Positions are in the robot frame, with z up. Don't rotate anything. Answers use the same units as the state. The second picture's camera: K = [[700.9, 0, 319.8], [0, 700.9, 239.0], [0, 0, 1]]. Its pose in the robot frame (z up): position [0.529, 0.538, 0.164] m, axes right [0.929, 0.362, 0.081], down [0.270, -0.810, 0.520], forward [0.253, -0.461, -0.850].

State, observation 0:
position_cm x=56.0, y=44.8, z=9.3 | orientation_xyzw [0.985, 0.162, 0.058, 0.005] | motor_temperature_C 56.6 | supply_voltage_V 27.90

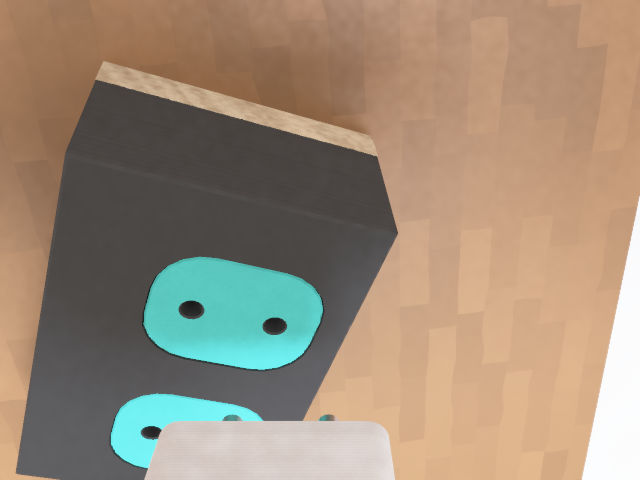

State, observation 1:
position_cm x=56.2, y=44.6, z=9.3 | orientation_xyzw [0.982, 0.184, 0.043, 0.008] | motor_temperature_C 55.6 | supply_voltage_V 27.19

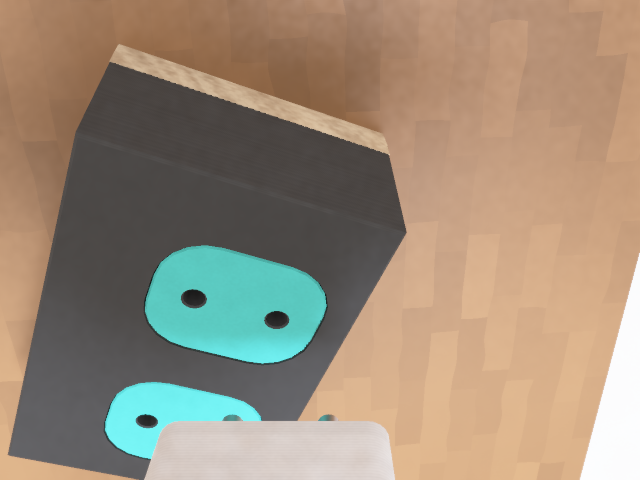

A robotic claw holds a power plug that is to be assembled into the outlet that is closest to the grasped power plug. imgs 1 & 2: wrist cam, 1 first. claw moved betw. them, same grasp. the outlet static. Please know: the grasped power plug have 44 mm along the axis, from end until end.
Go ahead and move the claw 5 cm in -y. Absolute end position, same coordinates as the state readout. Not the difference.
x=56.2, y=39.6, z=9.3

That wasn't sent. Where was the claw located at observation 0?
x=56.0, y=44.8, z=9.3
